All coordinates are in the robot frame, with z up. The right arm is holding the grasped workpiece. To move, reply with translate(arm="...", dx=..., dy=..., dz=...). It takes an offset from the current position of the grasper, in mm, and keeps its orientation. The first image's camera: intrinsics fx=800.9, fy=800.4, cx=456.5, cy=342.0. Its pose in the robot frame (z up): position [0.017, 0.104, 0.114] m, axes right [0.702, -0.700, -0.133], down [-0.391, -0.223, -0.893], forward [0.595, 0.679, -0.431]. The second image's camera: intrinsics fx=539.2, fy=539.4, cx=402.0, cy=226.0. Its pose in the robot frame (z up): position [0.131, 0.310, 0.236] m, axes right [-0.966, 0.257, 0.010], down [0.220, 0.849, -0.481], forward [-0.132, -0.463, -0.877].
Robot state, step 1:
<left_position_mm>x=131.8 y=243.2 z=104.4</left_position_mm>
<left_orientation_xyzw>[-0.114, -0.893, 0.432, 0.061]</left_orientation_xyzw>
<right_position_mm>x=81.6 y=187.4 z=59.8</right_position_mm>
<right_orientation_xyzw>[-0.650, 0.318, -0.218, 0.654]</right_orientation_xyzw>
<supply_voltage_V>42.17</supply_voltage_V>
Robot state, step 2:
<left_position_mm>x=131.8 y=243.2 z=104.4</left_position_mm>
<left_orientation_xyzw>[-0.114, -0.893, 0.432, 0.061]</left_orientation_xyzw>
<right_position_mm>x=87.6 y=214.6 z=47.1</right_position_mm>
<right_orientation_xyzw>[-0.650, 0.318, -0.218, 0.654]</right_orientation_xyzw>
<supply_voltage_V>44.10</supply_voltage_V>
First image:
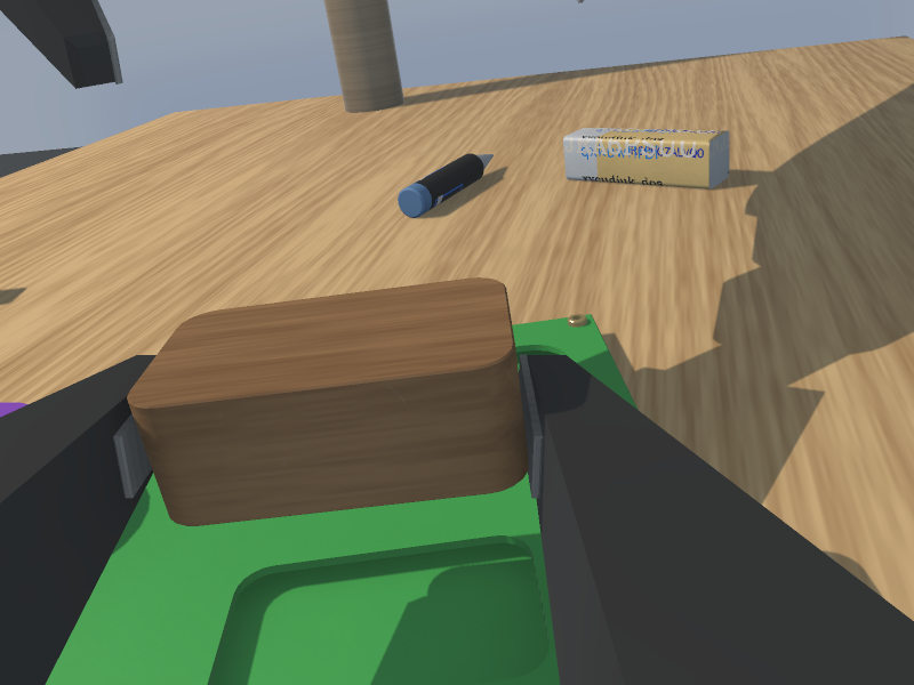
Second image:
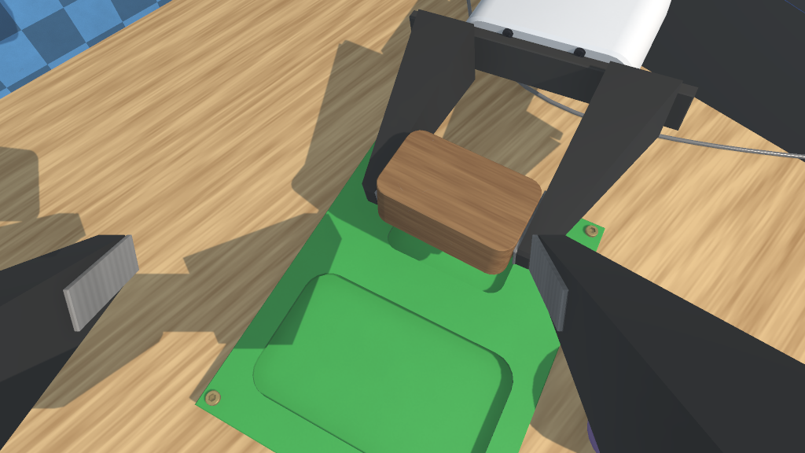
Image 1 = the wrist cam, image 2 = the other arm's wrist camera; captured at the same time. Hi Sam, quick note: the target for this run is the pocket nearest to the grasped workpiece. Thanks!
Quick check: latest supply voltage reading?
44.10 V

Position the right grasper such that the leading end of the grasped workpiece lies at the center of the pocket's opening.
translate(arm="right", dx=-5.1, dy=-3.9, dz=-32.6)

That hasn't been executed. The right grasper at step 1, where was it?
x=81.6 y=187.4 z=59.8

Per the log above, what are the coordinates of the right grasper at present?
x=87.6 y=214.6 z=47.1
